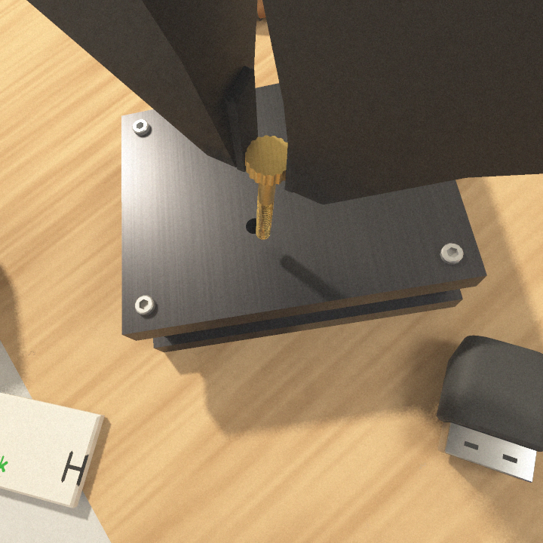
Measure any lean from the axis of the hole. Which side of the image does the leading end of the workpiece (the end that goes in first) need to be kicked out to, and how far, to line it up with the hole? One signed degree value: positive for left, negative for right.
-10.6°
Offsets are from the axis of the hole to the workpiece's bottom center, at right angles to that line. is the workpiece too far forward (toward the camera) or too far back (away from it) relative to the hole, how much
too far forward, 5 mm
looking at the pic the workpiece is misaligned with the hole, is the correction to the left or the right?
to the left
